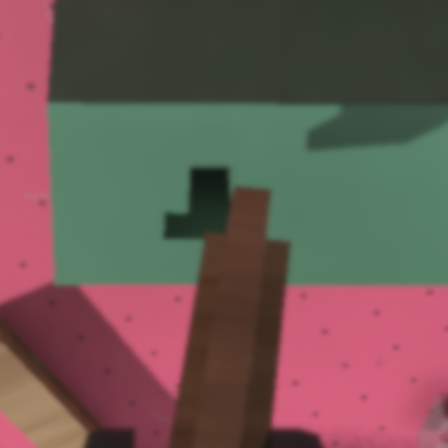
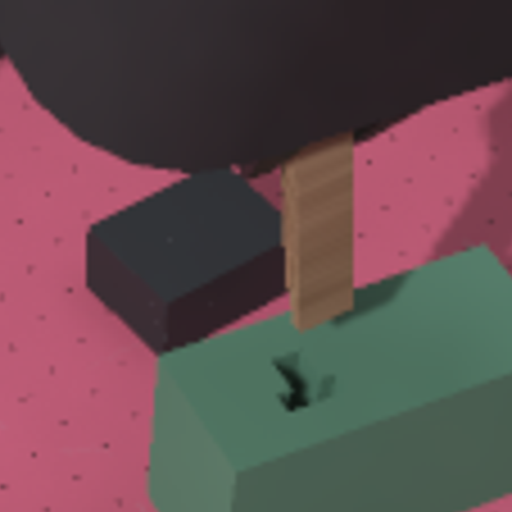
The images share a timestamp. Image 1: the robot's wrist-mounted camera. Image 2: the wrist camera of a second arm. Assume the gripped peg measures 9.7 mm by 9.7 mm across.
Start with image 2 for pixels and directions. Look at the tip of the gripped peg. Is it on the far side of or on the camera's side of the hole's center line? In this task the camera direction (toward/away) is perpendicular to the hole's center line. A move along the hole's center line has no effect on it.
far side
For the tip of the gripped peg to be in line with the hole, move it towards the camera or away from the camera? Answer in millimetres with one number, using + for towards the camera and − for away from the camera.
6.7
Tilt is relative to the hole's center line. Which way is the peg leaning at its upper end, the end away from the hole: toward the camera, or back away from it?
Toward the camera
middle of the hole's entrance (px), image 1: [210, 203]
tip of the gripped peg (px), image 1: [249, 222]
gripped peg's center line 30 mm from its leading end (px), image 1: [222, 417]
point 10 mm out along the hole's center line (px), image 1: [214, 258]
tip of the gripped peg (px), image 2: [311, 300]
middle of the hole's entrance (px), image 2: [302, 378]
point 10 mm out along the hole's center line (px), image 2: [309, 333]
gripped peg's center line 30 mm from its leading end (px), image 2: [308, 160]
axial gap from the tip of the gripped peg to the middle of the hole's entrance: 10.6 mm
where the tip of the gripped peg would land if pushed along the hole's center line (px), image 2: [304, 348]
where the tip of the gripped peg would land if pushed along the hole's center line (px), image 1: [243, 165]
